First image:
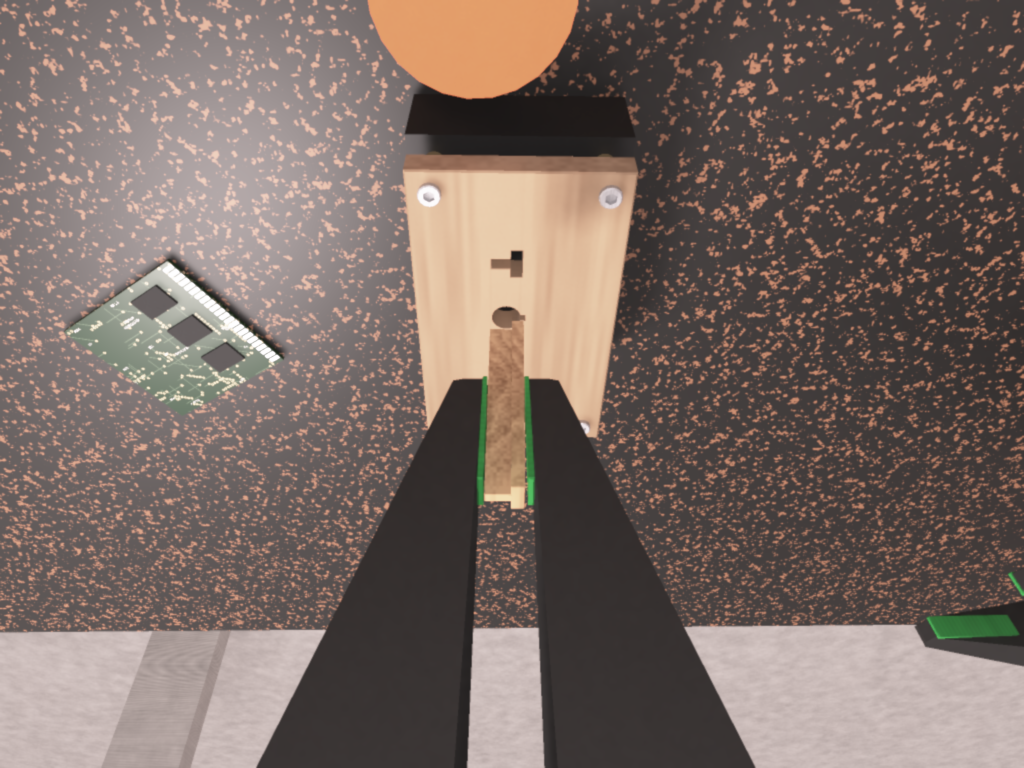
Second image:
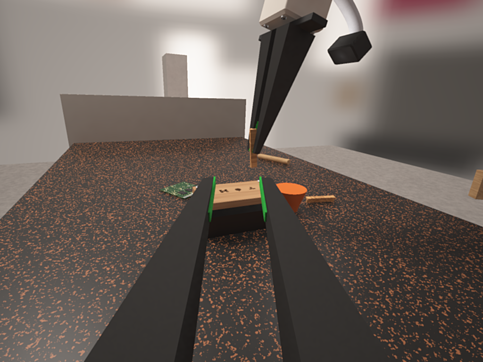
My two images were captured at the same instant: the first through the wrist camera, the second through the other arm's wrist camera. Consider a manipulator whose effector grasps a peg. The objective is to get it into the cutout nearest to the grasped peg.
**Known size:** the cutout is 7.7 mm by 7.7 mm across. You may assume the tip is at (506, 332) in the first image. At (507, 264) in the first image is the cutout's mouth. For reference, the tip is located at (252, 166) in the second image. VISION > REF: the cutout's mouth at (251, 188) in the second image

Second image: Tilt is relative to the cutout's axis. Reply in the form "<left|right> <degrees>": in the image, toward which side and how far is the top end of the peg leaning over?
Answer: left 4
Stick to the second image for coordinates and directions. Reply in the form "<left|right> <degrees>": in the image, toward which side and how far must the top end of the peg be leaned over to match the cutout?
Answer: right 4
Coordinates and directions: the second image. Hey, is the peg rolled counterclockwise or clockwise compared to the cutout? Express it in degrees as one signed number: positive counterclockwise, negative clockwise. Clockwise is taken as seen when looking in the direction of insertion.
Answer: 1
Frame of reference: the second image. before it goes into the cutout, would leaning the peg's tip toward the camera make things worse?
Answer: no
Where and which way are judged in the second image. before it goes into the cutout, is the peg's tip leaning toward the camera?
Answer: no
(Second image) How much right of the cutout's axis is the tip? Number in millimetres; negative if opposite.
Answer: 0
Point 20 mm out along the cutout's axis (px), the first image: (506, 316)
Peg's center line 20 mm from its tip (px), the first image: (505, 403)
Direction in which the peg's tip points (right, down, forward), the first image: [0.01, -0.75, 0.66]
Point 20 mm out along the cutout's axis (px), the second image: (252, 171)
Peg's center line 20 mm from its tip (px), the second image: (252, 149)
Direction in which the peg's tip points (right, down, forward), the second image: [0.04, 0.94, 0.33]
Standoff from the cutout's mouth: 26 mm
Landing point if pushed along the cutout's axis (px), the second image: (251, 188)
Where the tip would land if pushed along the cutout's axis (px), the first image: (507, 263)
